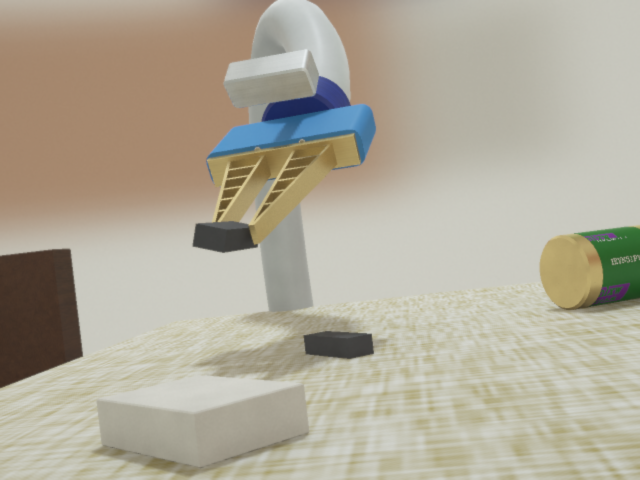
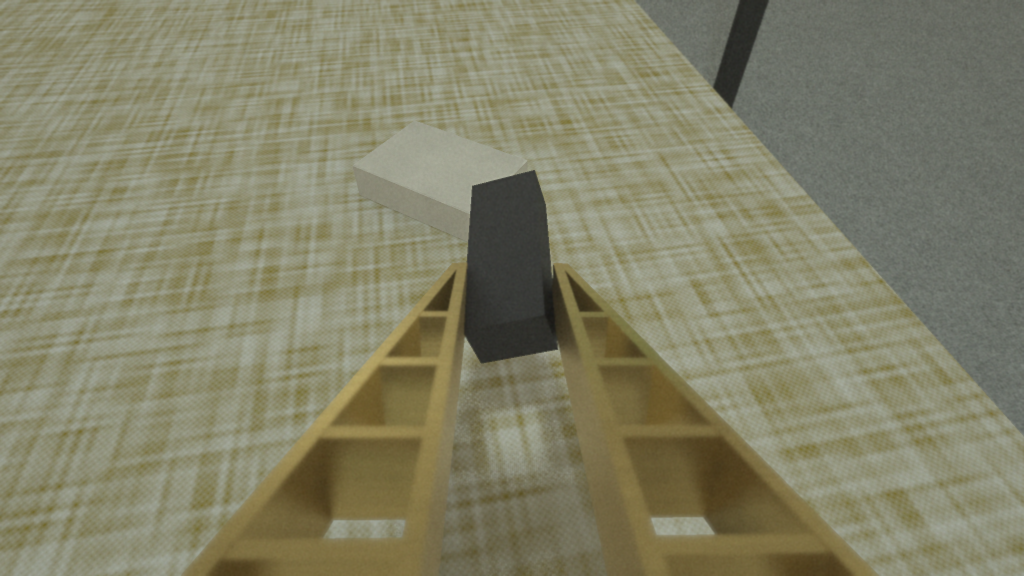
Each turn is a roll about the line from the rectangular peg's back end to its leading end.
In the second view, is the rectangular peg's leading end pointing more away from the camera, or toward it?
Away
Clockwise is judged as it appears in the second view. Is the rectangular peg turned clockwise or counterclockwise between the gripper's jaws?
Counterclockwise
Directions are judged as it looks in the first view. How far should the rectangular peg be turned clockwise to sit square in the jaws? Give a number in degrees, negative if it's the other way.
-18.1
